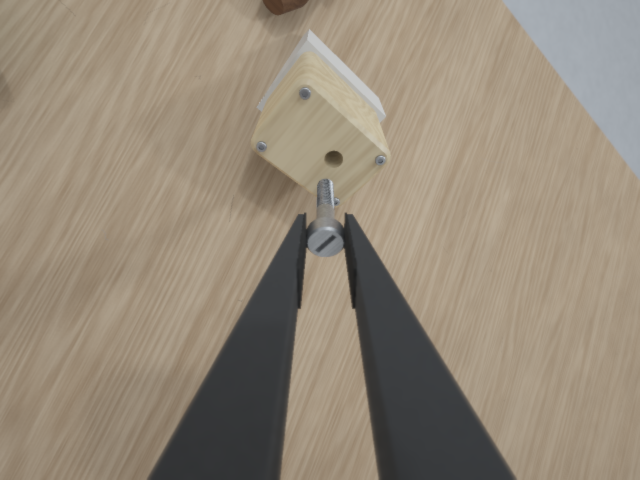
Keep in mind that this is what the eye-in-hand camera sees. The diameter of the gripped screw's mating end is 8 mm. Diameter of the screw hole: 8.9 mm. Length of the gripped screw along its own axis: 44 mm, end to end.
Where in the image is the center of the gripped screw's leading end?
[325, 185]

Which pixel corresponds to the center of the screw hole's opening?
[333, 159]

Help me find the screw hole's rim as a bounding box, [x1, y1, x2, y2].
[324, 150, 343, 167]

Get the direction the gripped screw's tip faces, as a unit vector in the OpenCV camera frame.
[0.01, -0.62, 0.79]

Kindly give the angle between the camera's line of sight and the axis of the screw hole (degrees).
27.0°

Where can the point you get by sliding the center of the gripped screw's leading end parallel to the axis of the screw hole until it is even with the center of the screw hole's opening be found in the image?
[325, 182]

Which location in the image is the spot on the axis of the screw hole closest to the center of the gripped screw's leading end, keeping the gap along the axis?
[333, 162]

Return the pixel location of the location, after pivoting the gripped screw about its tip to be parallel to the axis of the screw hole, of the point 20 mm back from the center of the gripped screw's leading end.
[325, 209]

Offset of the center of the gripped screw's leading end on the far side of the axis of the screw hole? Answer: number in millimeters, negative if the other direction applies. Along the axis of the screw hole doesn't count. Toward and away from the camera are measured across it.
12

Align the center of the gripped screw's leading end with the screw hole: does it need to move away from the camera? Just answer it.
no

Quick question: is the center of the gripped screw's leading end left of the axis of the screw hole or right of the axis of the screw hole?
left

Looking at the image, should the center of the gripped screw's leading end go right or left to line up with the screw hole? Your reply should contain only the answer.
right

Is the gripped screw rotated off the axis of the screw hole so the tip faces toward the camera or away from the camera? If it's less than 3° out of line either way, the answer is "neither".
neither

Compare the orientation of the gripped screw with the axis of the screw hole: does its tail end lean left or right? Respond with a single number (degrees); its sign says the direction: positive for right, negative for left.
-0.3
